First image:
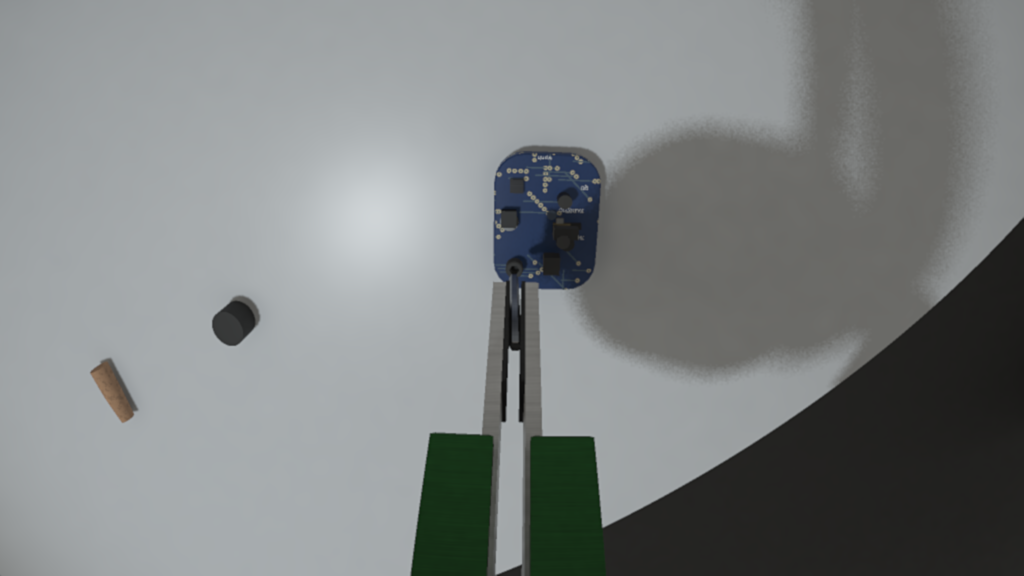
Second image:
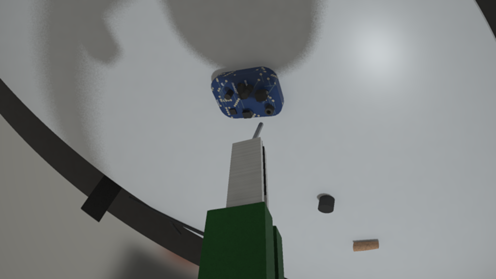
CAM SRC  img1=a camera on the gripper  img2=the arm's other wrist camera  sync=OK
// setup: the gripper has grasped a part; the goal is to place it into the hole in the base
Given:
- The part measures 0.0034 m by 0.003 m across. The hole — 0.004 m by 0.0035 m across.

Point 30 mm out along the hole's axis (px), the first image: (513, 300)

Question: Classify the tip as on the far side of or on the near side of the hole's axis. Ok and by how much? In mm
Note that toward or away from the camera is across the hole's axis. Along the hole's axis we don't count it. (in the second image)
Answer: Far side, 1 mm

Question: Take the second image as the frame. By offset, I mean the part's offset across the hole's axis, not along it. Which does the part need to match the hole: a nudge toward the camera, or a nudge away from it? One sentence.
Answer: It needs a nudge toward the camera.

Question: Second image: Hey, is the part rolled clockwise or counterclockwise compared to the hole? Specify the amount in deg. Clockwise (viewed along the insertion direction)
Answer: Can't tell exactly from this view: somewhere between 6° clockwise and 23° counterclockwise. A closer look or another angle would help.
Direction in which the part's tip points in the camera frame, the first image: [0.00, -0.38, 0.93]
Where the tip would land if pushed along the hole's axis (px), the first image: (514, 265)
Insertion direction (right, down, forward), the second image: [0.31, -0.68, 0.67]
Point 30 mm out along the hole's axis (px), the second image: (257, 138)
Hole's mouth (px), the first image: (514, 270)
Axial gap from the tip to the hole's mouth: 14 mm
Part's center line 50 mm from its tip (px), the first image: (515, 344)
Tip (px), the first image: (513, 278)
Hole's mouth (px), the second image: (268, 112)

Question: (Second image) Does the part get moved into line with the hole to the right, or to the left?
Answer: right

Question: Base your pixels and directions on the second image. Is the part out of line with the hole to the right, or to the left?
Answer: left
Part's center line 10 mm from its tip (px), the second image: (257, 132)
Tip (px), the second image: (261, 123)
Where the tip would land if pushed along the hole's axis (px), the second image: (266, 112)
